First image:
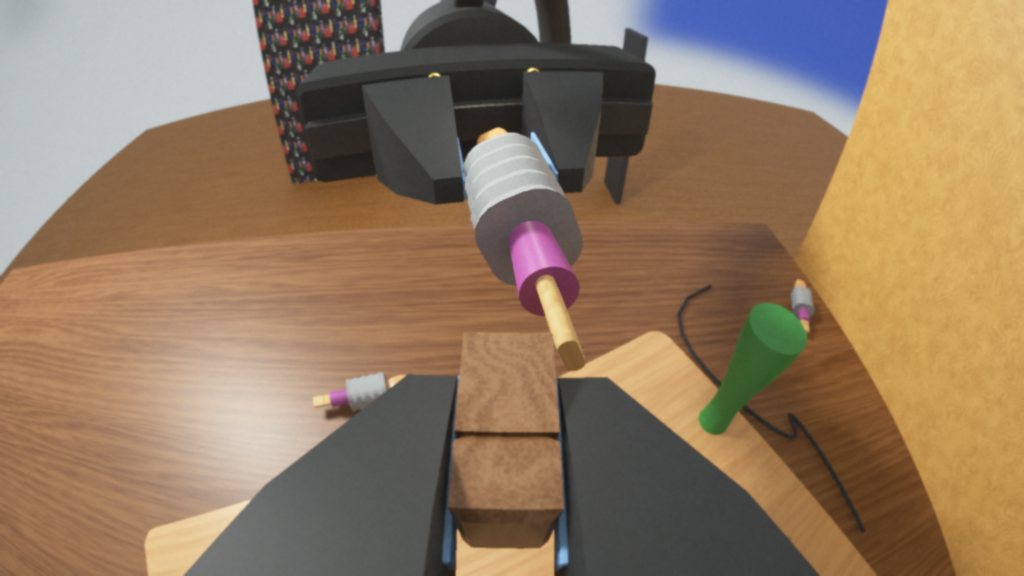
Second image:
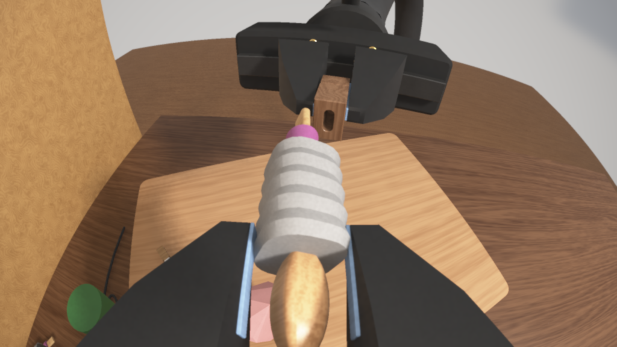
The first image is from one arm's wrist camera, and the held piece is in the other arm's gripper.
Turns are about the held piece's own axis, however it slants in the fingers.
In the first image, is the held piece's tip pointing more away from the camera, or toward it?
Toward

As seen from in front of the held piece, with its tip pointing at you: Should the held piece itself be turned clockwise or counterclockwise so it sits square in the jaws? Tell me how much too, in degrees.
Clockwise, 22°

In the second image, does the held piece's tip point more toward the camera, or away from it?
Away
